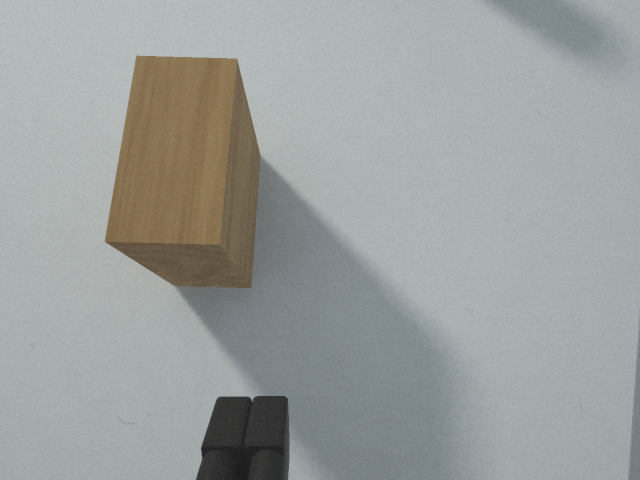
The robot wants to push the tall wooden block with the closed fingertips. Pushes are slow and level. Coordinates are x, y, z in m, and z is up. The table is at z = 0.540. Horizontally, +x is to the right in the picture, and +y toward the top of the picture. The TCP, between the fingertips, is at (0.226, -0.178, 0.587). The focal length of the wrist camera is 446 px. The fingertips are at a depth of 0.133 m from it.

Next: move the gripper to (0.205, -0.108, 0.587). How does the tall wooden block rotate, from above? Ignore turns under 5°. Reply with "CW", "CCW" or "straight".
straight

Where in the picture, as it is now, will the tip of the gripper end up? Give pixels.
(199, 205)

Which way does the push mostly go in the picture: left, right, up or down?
up

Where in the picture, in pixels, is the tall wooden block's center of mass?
(201, 187)

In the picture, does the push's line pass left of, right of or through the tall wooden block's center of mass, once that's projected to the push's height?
Through it

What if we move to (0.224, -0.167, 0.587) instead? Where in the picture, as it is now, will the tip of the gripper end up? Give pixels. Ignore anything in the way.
(247, 386)

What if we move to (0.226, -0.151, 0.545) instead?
(270, 341)

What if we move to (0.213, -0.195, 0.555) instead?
(226, 468)

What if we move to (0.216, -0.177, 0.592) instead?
(215, 425)
